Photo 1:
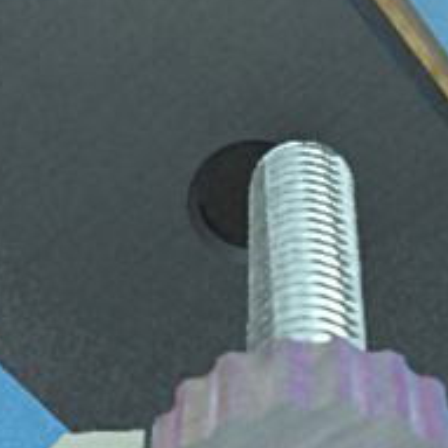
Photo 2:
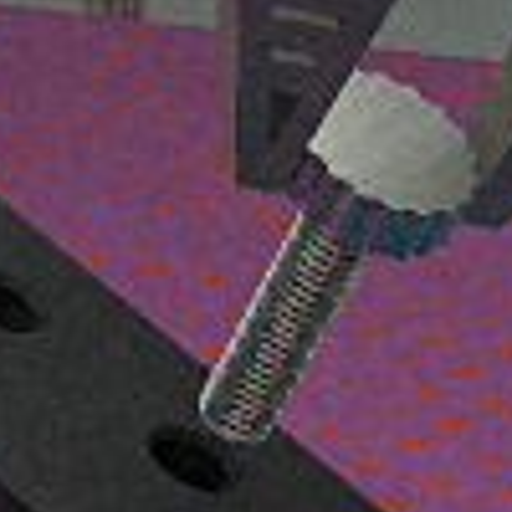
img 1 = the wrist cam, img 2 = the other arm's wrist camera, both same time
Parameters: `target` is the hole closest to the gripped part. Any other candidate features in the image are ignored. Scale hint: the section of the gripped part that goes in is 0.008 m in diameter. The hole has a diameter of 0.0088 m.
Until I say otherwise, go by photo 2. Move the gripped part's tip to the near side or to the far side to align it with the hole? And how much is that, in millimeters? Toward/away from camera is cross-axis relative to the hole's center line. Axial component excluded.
4.4 mm to the near side
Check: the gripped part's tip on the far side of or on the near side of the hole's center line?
far side
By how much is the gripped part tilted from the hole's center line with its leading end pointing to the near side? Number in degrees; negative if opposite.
-10
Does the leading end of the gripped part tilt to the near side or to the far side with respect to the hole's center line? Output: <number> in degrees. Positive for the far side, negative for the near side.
10
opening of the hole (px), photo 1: (253,203)
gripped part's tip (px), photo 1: (301,183)
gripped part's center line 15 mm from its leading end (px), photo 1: (305,297)
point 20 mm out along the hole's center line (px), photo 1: (268,316)
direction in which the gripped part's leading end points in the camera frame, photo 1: [-0.02, -0.64, 0.77]
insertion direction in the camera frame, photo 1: [-0.08, -0.50, 0.86]
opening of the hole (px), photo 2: (194,459)
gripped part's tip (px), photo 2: (231,418)
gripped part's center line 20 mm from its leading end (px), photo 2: (310,278)
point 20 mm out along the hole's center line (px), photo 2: (275,299)
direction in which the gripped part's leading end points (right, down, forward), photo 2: [-0.39, 0.53, 0.75]
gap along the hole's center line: 3.7 mm
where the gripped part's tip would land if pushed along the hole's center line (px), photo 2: (217,446)
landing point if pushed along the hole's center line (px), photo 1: (298,166)
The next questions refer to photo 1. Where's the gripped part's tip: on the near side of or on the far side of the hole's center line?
near side
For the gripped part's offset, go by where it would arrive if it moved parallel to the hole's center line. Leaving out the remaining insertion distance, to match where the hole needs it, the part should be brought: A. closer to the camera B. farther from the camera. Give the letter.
B
